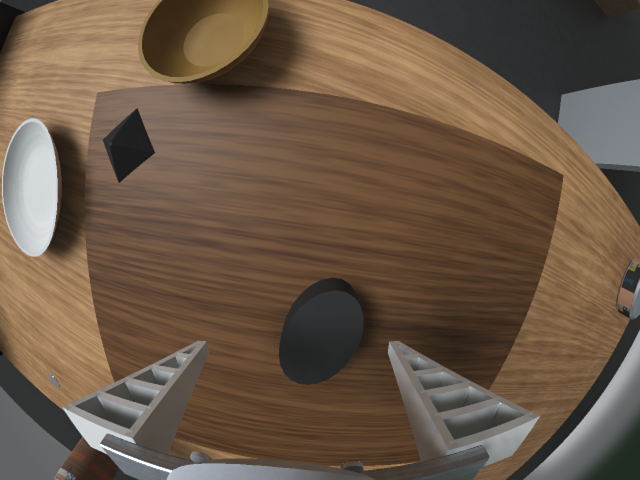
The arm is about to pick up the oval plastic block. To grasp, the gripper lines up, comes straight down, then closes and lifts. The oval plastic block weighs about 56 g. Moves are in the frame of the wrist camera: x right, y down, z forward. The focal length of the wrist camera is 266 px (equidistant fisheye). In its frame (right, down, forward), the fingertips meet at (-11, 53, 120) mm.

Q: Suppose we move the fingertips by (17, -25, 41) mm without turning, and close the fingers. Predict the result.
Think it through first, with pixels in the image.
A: Open fingertips: (256, 286) and (400, 283)
Their height above the table: 13 mm
Way in: clear.
The fingers overlap it by 8 mm from their tips.
They meet a corner or a slope.
That's too steep for friction to hold.
Answer: It slips out as the fingers close.
